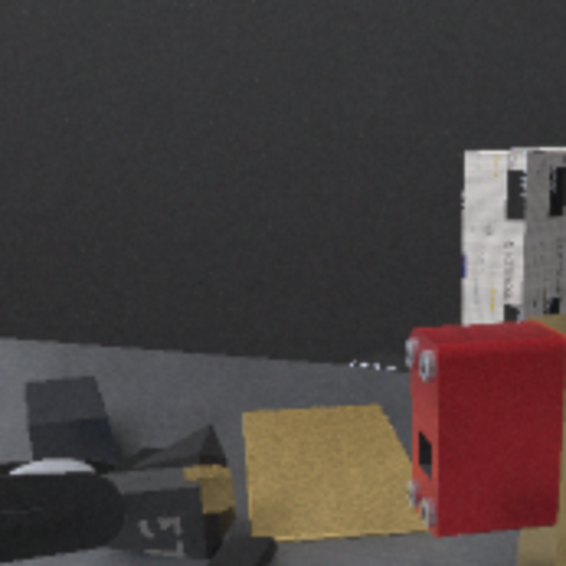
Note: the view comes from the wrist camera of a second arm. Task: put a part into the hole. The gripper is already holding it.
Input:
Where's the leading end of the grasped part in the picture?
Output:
[232, 486]
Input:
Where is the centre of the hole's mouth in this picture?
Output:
[425, 455]
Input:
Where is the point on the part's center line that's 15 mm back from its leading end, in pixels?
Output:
[166, 492]
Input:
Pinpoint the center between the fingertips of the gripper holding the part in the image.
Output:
[126, 499]
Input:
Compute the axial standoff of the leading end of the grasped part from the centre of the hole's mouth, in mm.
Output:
45.3
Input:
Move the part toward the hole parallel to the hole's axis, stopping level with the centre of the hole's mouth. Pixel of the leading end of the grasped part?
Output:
[423, 468]
